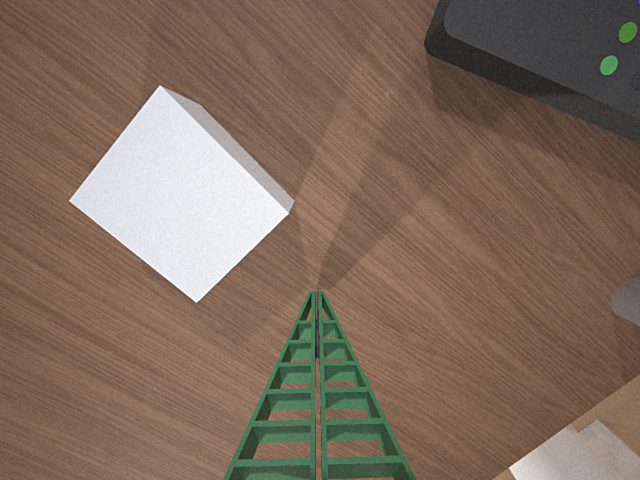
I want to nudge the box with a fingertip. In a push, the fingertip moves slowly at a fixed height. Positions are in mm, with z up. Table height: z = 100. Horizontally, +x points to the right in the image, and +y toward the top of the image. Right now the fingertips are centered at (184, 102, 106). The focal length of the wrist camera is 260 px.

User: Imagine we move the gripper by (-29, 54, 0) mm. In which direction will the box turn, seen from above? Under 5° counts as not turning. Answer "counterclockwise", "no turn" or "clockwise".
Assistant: counterclockwise

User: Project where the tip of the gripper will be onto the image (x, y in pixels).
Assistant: (259, 204)

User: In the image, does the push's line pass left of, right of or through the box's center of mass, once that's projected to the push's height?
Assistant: Right of it
